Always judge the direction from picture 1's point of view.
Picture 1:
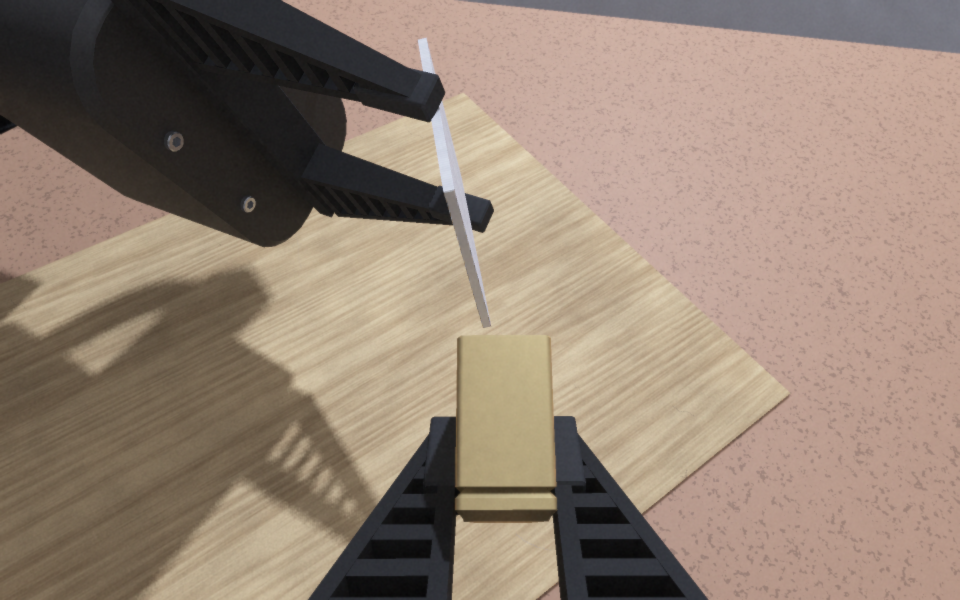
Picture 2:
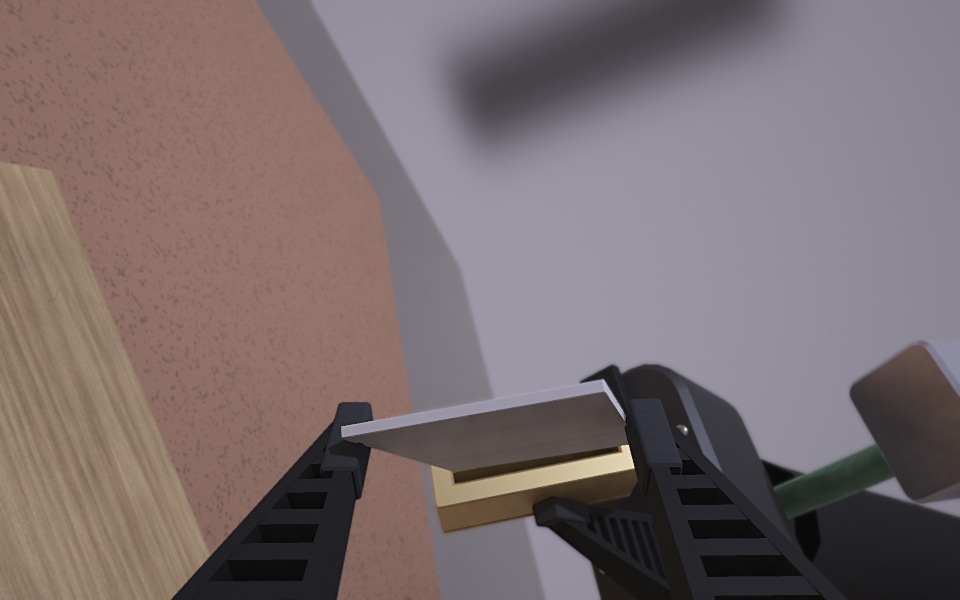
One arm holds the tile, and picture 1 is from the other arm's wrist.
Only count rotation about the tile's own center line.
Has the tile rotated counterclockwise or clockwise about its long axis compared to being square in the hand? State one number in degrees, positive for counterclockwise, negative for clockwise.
-6
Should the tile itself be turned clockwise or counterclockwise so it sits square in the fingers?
Counterclockwise
